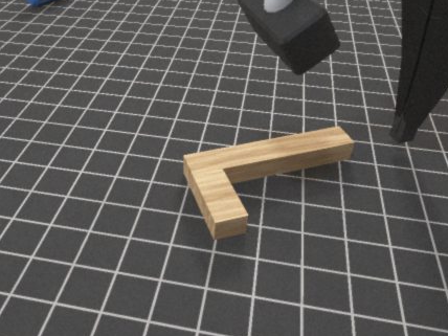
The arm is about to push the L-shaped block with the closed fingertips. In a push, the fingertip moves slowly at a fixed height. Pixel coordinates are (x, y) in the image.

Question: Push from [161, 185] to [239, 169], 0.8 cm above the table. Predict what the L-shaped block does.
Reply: It slides along with almost no turn.
